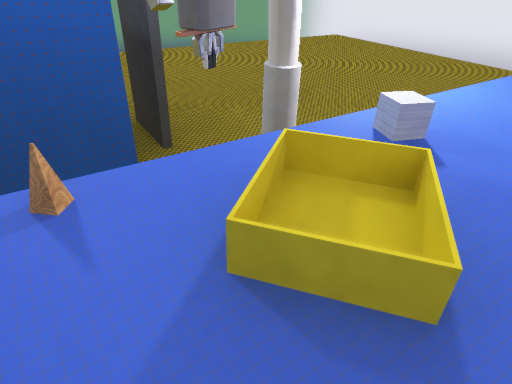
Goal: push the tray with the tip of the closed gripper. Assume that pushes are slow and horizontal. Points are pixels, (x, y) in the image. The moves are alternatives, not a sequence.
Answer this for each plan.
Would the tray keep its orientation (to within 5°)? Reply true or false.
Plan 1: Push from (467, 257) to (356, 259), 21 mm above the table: false
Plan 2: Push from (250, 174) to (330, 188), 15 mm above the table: false
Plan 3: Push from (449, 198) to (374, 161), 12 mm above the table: false
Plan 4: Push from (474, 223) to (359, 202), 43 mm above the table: false
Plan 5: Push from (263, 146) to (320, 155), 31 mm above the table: false
